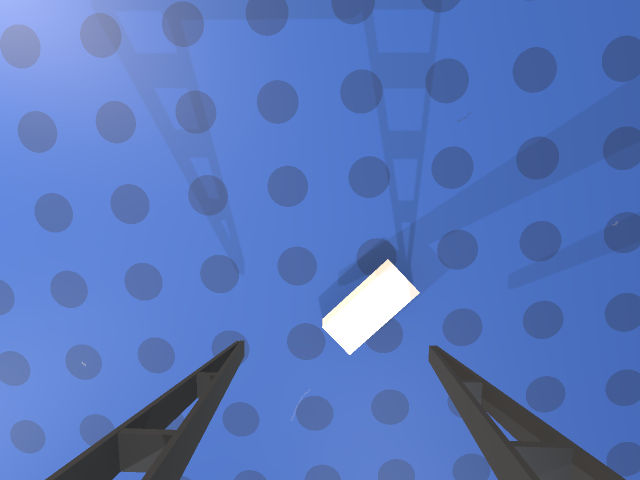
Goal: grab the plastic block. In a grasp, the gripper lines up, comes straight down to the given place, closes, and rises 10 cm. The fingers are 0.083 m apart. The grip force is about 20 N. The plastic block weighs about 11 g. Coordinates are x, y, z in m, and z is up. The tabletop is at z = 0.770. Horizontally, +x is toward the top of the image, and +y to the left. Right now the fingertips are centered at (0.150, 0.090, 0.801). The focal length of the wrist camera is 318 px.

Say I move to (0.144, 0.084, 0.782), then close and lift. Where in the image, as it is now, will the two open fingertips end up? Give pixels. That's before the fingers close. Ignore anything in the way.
(266, 342) and (428, 345)

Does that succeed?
No.

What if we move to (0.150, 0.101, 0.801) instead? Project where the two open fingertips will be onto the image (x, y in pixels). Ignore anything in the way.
(221, 348) and (404, 352)

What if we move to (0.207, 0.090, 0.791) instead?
(246, 220) and (426, 223)

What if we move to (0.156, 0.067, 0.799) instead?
(294, 333) and (479, 338)

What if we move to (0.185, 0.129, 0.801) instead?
(156, 272) and (343, 276)

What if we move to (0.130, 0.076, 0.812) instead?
(270, 403) and (467, 409)
